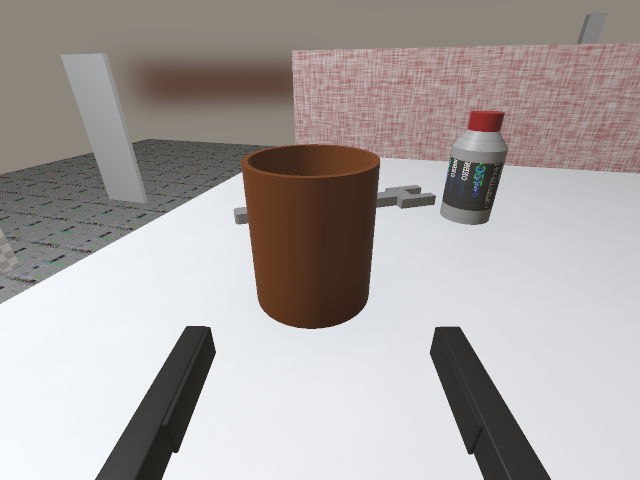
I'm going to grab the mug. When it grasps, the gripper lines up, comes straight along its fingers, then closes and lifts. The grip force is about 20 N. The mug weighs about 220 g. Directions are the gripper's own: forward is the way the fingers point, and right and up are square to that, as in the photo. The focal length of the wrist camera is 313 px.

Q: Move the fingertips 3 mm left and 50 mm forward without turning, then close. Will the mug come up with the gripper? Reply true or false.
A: false

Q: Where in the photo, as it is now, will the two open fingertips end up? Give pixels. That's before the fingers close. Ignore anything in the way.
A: (237, 264) and (394, 264)

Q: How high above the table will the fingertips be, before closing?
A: 48 mm

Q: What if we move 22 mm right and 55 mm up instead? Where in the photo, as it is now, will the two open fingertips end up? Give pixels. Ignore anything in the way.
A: (260, 196) and (544, 195)

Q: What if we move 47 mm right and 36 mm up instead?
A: (347, 252) and (607, 252)
